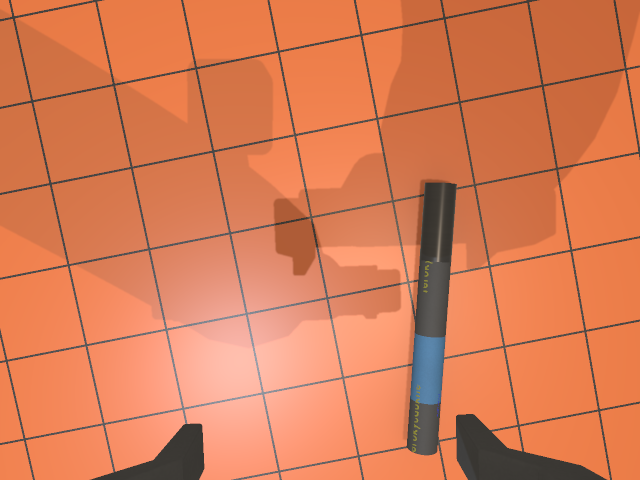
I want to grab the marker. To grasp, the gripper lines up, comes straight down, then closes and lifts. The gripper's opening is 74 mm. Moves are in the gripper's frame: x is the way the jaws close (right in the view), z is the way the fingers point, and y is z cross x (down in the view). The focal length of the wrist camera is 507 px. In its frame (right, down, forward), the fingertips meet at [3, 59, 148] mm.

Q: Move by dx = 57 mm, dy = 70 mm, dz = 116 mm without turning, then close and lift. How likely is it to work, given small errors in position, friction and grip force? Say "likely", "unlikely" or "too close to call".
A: unlikely

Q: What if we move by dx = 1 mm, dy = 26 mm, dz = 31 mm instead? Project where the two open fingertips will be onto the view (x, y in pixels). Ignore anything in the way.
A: [229, 478] and [437, 471]

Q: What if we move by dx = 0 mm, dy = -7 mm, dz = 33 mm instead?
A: [224, 386] and [431, 379]
